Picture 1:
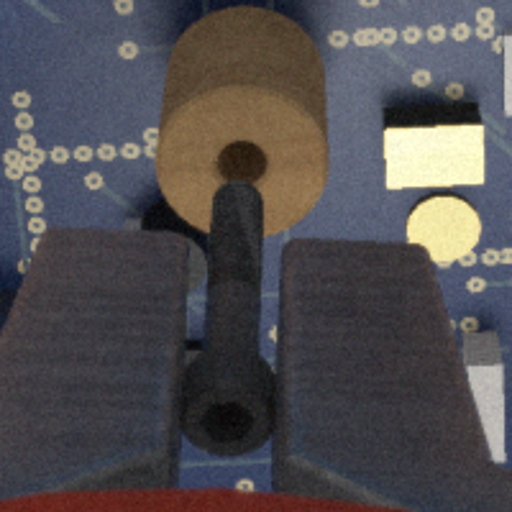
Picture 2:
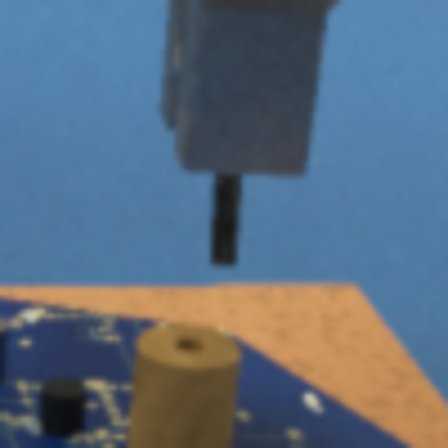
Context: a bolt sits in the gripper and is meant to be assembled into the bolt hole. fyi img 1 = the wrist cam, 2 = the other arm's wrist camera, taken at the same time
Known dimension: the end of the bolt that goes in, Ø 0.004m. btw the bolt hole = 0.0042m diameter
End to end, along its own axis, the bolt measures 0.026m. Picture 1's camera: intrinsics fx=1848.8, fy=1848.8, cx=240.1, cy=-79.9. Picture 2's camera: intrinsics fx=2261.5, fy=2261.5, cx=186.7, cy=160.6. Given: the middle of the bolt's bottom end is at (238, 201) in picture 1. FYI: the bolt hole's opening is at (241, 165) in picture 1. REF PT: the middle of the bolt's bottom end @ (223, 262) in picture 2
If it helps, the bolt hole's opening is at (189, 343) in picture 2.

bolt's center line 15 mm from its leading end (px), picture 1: (232, 319)
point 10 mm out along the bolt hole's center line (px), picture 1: (239, 227)
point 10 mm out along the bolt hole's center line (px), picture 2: (196, 277)
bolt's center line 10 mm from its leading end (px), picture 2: (227, 194)
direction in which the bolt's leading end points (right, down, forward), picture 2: [-0.04, 0.94, 0.34]
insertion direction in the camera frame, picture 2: [-0.09, 0.94, 0.33]
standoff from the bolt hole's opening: 12 mm
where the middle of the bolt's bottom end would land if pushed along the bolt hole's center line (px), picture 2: (214, 343)
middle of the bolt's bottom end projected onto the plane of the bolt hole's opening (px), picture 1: (241, 127)

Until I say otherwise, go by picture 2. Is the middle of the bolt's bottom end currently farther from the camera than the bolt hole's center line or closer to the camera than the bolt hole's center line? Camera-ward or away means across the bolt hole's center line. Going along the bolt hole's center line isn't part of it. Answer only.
farther

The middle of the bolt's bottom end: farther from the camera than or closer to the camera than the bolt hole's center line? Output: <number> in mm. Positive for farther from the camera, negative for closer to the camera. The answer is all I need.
1

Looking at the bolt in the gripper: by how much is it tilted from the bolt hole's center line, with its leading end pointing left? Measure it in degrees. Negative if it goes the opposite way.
-3

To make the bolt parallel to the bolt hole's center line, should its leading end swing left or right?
left

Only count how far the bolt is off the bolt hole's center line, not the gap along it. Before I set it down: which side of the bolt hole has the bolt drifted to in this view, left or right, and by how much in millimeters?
Right, 3 millimeters

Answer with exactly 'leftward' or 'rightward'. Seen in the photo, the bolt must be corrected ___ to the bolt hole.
leftward

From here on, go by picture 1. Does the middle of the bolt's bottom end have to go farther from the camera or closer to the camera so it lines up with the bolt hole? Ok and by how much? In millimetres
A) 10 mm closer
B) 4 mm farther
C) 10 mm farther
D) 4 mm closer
B

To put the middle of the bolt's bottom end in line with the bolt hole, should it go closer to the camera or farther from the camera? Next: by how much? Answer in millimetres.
4 mm farther
